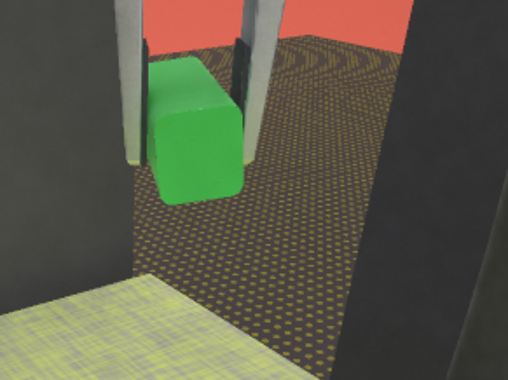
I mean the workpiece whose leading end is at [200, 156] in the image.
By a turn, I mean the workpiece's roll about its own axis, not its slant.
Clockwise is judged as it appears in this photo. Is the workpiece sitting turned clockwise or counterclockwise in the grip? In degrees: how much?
Counterclockwise, 7 deg
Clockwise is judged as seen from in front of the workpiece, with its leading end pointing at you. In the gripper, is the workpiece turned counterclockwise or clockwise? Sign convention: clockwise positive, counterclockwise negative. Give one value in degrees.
-7
